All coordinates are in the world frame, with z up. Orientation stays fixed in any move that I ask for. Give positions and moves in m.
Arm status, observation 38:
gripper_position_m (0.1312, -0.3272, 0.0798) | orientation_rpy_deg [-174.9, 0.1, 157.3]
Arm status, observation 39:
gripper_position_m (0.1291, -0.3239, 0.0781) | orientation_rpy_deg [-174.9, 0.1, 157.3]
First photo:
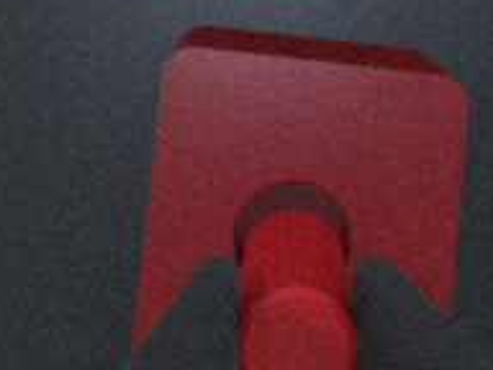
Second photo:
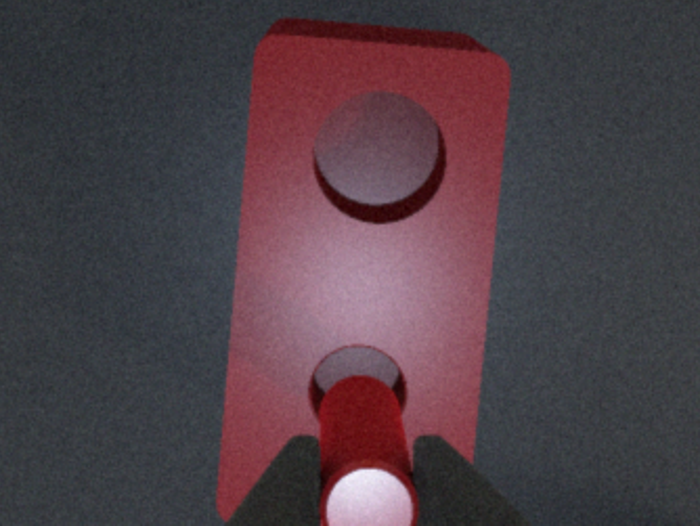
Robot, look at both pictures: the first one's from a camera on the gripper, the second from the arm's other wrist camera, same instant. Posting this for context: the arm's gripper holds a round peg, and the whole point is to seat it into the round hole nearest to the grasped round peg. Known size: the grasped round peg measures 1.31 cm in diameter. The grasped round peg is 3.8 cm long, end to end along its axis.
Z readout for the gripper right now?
0.0781 m
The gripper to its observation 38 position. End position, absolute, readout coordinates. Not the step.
(0.1312, -0.3272, 0.0798)
